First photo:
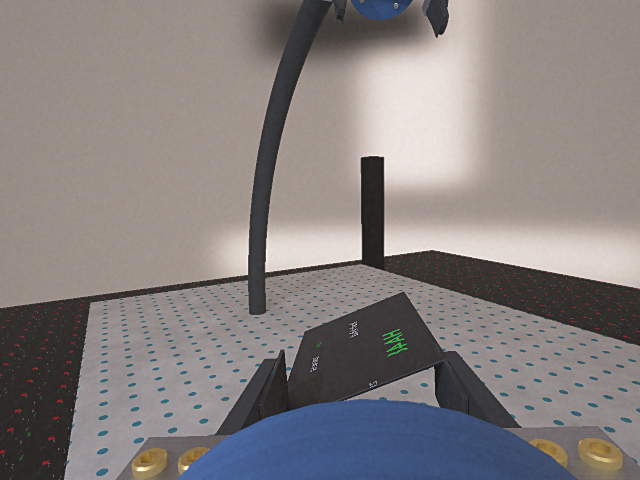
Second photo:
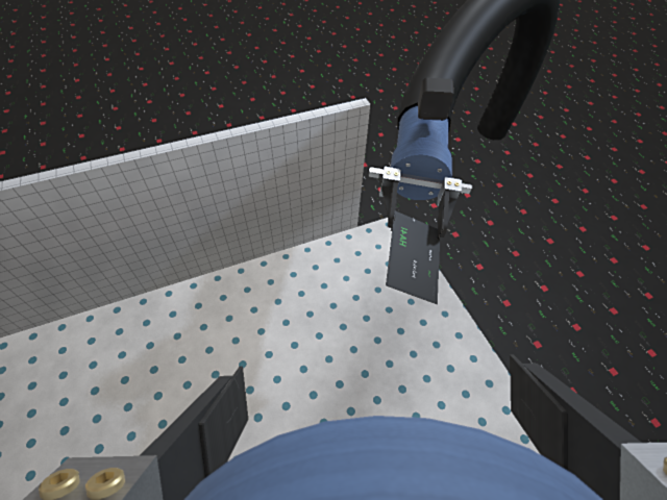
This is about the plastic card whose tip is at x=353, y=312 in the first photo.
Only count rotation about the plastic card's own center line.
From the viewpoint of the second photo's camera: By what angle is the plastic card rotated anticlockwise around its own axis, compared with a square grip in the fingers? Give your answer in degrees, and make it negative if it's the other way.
-19
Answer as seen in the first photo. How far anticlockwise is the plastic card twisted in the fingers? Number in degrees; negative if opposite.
+19
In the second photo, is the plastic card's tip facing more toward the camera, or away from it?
Toward
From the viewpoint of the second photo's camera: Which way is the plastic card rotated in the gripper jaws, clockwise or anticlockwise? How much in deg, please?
Clockwise, 19°
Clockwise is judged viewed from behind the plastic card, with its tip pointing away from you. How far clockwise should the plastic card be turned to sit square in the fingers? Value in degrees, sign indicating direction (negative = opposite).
+19
